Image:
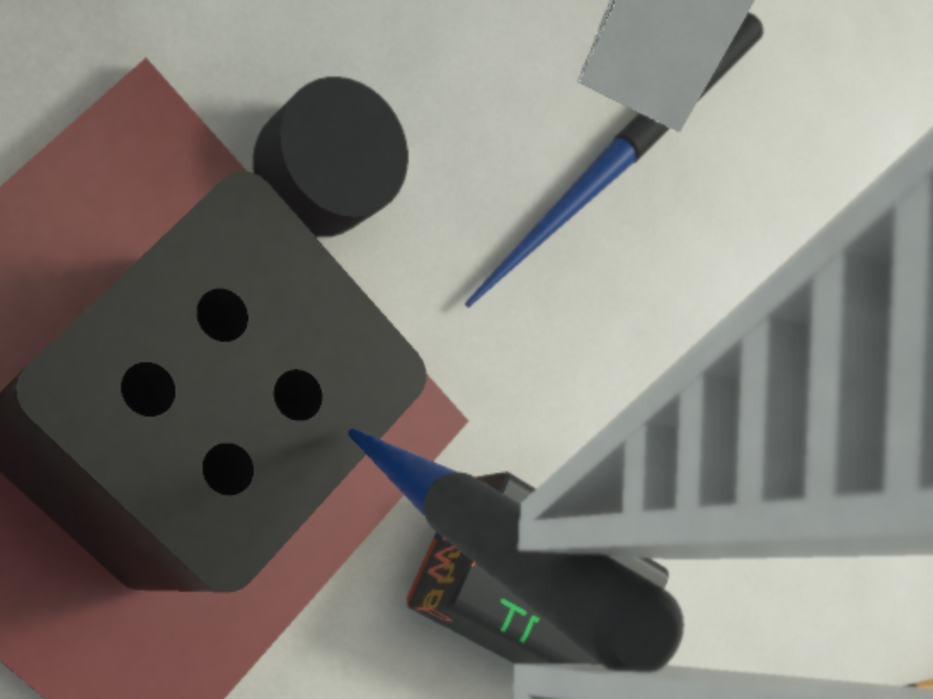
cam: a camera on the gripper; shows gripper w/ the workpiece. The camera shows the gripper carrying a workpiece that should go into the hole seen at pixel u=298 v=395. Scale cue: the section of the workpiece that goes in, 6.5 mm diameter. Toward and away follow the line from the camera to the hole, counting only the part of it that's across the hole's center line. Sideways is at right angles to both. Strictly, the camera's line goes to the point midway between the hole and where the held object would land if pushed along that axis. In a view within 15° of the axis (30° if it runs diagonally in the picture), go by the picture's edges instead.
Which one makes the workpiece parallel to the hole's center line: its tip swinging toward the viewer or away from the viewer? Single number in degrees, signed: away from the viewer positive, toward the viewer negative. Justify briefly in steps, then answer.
Tip at [352, 433]
50 mm back along its center line: [447, 498]
If it were straight, that would be at [524, 385]
The difference has a component of 97.4 px toward the viewer
At about 8.09 px/mm, that's 97.4 / 8.09 = 12.0 mm
Its back end leans asin(12.0 / 50) = 14° that way, so its tip points away from the viewer
So: -14

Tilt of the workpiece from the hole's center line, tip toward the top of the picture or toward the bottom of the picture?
Up

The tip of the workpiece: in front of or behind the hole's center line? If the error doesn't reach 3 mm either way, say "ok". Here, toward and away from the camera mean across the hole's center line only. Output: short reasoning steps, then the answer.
Tip at [352, 433], hole at [298, 395]
Gap along the axis ≈ 2.9 mm
Pushed straight in, it lands at [344, 435]
Its miss has a component of 31.3 px away from the viewer
Scale that way ≈ 6.43 px/mm
Offset = 31.3 / 6.43 = 4.9 mm
So: Behind

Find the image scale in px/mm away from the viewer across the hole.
6.5
